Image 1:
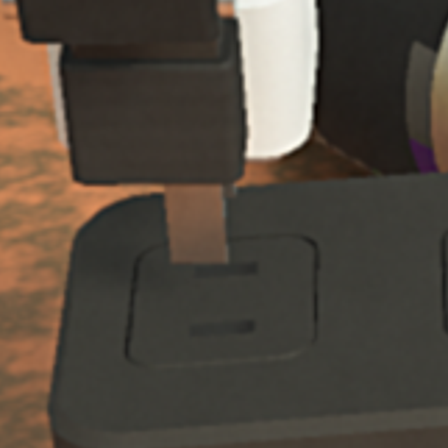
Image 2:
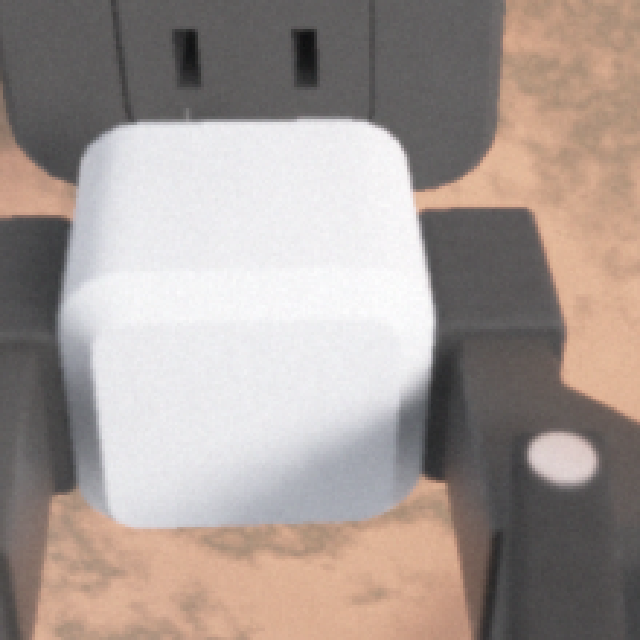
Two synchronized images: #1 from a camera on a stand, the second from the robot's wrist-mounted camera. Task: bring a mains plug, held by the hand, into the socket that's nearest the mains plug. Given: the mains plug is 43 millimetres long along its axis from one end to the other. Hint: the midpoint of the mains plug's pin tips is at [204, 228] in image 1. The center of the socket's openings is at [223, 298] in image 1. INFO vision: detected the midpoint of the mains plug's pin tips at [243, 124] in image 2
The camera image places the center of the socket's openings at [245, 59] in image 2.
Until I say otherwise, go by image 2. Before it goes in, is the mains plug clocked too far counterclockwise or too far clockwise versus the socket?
clockwise
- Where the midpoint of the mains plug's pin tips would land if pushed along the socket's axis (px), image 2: [251, 67]
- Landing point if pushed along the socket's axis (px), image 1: [214, 302]
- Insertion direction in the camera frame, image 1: [-0.02, 0.84, 0.53]
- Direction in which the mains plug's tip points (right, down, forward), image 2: [-0.07, -0.59, 0.80]
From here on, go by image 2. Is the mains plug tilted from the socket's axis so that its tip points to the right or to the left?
Left
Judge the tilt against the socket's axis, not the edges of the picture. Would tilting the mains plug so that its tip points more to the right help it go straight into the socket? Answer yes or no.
yes
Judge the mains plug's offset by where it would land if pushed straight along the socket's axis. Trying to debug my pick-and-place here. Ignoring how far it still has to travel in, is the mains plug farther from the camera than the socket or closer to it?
Farther
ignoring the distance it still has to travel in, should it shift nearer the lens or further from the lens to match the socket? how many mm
nearer the lens, 1.0 mm
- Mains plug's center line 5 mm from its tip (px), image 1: [201, 194]
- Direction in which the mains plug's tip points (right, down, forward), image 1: [-0.07, 0.79, 0.60]
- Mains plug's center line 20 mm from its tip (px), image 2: [246, 245]
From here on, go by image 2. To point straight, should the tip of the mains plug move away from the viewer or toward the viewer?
toward
